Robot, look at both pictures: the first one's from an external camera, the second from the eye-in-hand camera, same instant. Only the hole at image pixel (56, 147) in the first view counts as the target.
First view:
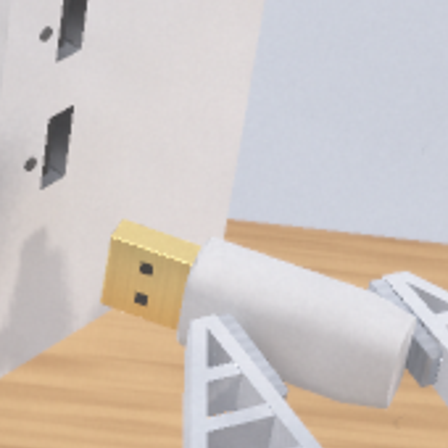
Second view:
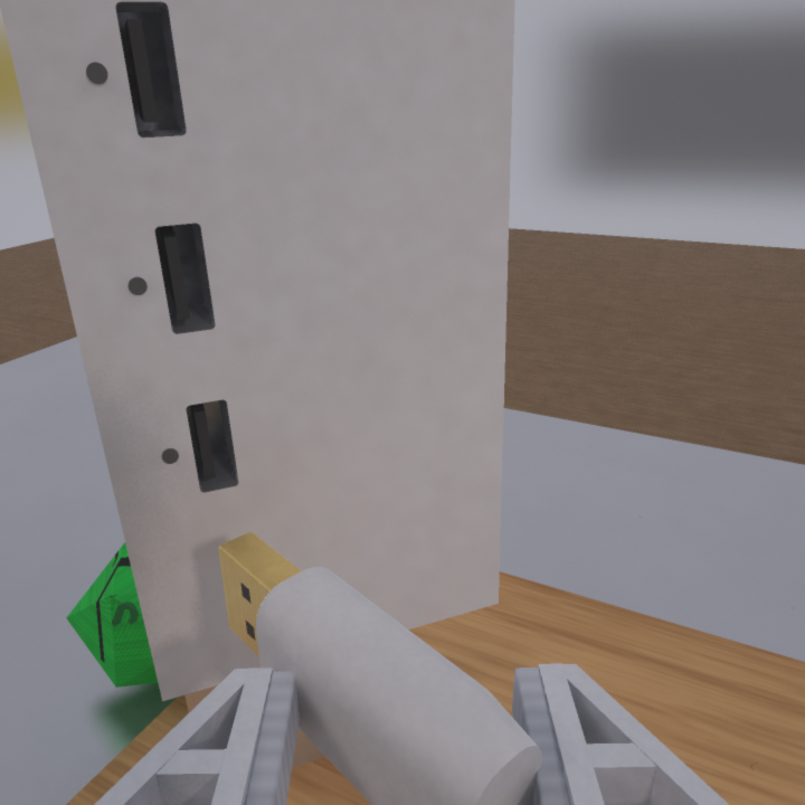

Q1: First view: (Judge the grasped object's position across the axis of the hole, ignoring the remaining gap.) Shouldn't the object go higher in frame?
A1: Yes
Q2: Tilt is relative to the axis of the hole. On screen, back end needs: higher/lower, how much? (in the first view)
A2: Lower, 15°
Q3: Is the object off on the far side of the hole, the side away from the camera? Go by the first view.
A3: Yes
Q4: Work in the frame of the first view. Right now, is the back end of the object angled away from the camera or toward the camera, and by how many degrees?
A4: Away from the camera, 16 degrees
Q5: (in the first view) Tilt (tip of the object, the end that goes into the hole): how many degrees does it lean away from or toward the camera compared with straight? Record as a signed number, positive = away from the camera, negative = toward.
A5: -16°
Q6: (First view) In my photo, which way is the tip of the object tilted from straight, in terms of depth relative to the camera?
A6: Toward the camera
